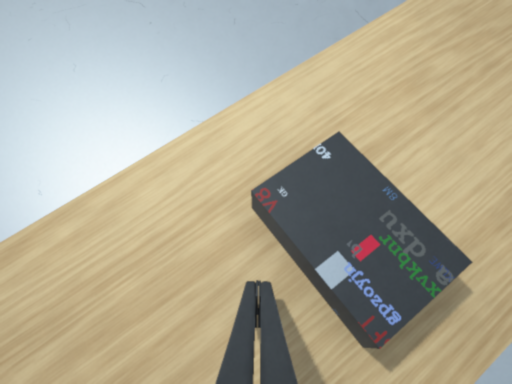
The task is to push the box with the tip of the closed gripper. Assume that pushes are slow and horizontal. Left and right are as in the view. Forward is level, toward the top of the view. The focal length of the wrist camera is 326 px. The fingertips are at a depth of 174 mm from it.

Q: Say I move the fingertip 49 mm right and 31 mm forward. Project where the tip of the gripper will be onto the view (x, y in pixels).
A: [344, 239]

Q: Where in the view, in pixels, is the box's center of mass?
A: [349, 232]

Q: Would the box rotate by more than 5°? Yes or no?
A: No
